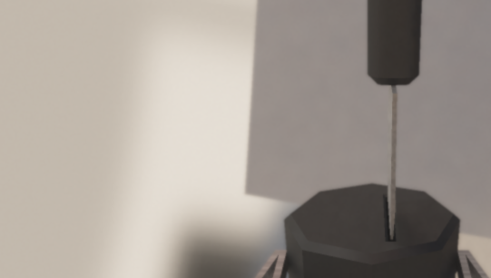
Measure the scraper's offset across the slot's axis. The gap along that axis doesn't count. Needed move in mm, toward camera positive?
-5 mm
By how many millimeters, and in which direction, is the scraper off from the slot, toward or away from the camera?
5 mm toward the camera
